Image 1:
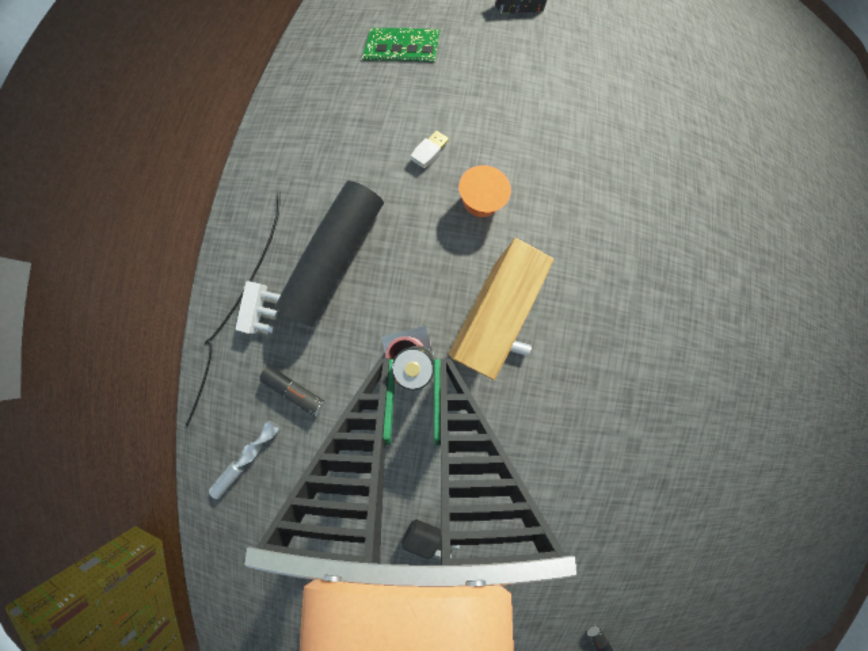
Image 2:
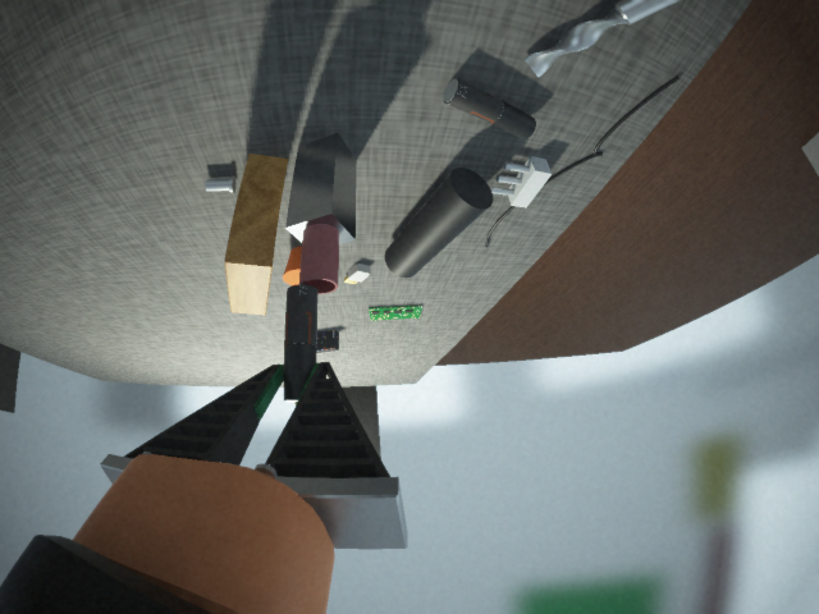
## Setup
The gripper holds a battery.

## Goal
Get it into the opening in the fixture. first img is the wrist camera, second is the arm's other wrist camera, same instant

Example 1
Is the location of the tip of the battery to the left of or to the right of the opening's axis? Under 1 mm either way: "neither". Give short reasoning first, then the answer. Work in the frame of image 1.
Tip at [419, 360], opening at [404, 356]
Gap along the axis ≈ 1.8 mm
Pushed straight in, it lands at [419, 360]
Its miss has a component of 15.0 px to the right
Scale that way ≈ 2.11 px/mm
Offset = 15.0 / 2.11 = 7.1 mm
Answer: Right
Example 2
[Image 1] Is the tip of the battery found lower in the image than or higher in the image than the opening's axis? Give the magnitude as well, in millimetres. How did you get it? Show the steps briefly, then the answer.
Tip at [419, 360], opening at [404, 356]
Gap along the axis ≈ 1.8 mm
Pushed straight in, it lands at [419, 360]
Its miss has a component of 4.2 px toward the bottom of the picture
Scale that way ≈ 2.11 px/mm
Offset = 4.2 / 2.11 = 2.0 mm
Answer: Lower, 2.0 mm
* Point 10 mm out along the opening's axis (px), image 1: [402, 357]
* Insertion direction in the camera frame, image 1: [0.00, 0.01, 1.00]
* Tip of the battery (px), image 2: [302, 290]
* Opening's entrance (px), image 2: [318, 286]
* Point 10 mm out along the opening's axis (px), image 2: [318, 307]
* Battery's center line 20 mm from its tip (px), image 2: [300, 332]
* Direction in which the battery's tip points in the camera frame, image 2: [-0.07, -0.94, 0.32]
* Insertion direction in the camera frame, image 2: [-0.07, -0.94, 0.32]
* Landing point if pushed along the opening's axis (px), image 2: [302, 286]
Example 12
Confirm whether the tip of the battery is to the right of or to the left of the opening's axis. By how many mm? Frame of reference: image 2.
Left, 7.4 mm
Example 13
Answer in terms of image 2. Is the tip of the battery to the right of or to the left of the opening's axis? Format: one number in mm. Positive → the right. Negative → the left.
-7.4
